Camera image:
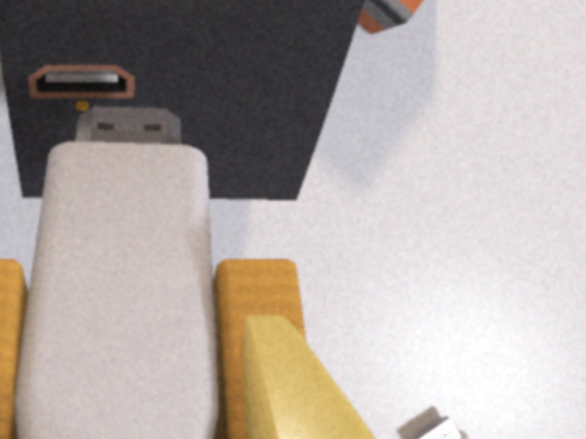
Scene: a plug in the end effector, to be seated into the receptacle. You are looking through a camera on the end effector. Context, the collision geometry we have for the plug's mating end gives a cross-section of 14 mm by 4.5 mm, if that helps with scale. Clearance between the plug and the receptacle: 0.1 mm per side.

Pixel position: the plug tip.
[129, 118]

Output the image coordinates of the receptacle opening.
[81, 81]

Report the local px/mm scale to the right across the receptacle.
6.4

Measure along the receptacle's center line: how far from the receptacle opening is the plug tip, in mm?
12.5 mm

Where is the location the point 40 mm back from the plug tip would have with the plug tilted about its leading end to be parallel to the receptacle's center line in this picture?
[132, 392]

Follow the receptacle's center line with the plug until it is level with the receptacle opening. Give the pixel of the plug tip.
[128, 59]

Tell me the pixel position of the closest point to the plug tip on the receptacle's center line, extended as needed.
[78, 140]

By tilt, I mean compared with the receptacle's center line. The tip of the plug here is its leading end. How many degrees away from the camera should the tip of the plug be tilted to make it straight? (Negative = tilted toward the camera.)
-5°

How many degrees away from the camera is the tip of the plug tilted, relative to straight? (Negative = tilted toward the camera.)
5°

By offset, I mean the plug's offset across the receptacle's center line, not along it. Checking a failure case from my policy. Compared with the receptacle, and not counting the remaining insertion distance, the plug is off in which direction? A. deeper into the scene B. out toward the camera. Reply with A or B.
B

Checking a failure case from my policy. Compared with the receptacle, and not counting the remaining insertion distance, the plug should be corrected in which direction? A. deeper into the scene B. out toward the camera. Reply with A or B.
A

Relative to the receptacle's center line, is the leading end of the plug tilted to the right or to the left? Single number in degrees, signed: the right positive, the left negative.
2
